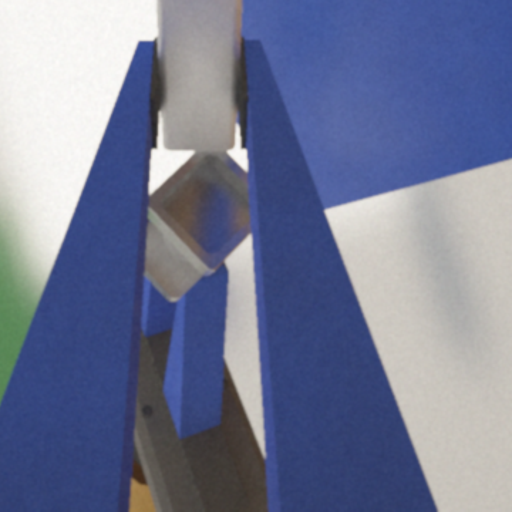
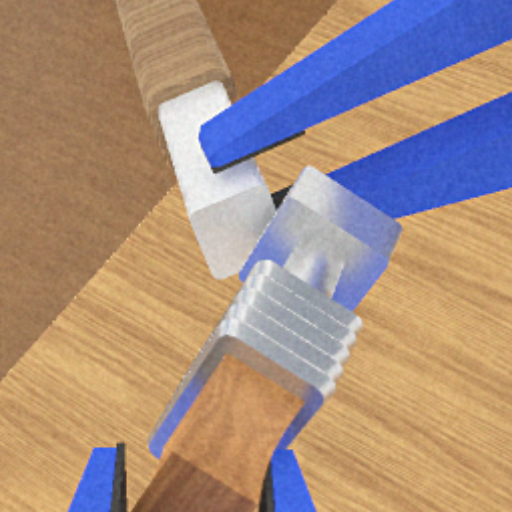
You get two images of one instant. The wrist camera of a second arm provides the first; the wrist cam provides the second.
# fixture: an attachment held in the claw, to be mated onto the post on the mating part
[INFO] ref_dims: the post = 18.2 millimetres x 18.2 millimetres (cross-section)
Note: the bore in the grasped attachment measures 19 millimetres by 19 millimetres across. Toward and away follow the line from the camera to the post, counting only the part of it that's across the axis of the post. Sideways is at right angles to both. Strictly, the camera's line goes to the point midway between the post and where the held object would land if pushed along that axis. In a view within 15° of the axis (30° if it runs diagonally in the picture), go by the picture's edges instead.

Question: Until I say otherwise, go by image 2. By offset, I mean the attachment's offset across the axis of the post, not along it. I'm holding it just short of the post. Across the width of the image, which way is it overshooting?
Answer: To the right.
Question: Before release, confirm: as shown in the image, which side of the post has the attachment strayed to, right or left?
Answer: Right
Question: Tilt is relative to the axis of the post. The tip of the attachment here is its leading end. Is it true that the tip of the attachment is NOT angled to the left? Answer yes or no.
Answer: yes
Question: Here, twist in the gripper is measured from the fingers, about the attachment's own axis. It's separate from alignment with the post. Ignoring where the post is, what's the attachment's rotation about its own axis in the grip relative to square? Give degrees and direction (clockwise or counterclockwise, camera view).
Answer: 25° clockwise
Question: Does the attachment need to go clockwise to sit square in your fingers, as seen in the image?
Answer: No
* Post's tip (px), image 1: [199, 124]
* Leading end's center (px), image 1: [211, 202]
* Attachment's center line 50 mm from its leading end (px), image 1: [194, 231]
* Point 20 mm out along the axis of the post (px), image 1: [199, 176]
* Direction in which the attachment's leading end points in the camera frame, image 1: [0.09, -0.32, -0.94]
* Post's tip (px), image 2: [239, 233]
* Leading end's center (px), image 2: [328, 236]
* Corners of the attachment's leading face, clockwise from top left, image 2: [307, 162], [406, 226], [347, 304], [255, 245]
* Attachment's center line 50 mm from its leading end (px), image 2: [255, 378]
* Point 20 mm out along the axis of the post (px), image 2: [256, 279]
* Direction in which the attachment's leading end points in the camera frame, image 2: [0.35, -0.66, 0.66]
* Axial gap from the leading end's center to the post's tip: 9.8 mm
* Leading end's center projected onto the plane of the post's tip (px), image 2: [317, 215]
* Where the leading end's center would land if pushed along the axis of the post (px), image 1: [212, 176]
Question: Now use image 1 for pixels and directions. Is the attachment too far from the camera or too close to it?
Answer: Too close to the camera, by 17.2 mm.
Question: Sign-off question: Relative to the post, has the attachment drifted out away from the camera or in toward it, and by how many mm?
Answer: In toward the camera, 17.2 mm
